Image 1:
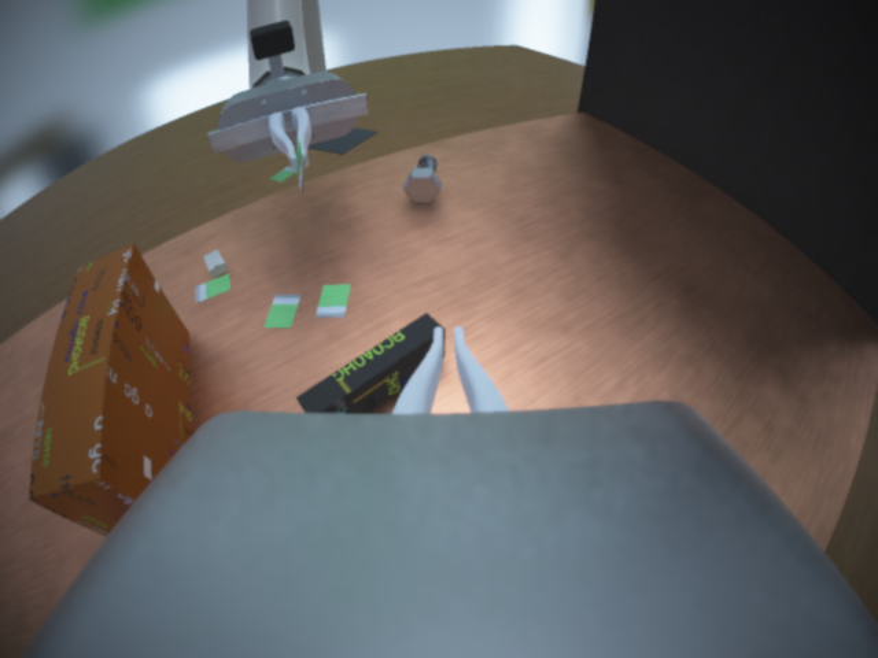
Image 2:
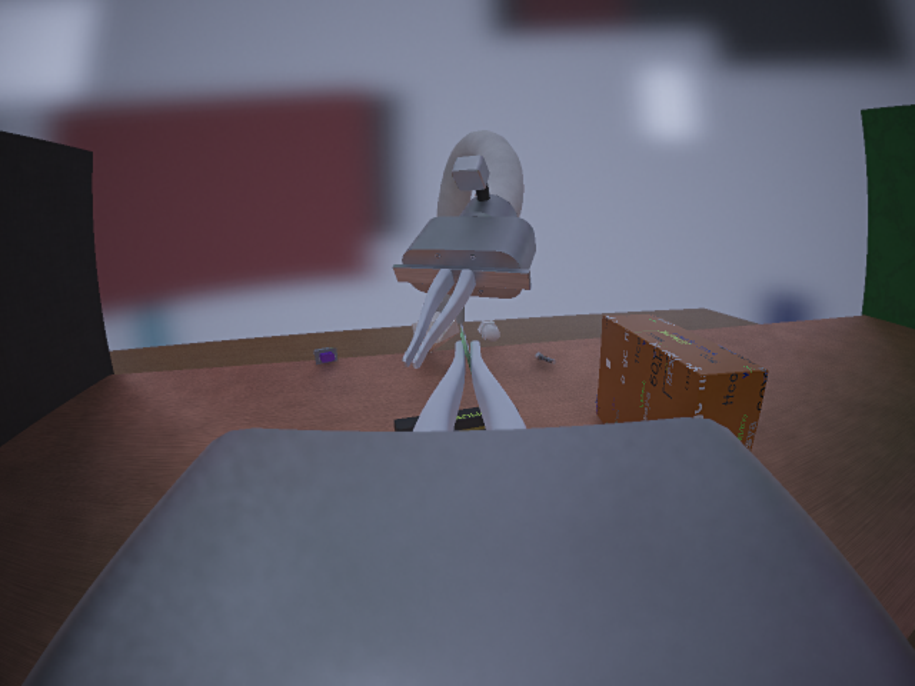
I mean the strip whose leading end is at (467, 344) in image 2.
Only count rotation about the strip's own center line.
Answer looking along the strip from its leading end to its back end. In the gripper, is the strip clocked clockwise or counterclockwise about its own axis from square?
clockwise
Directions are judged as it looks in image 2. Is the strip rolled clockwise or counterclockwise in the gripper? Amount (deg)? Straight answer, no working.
15 deg counterclockwise
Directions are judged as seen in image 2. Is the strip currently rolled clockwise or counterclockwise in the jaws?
counterclockwise
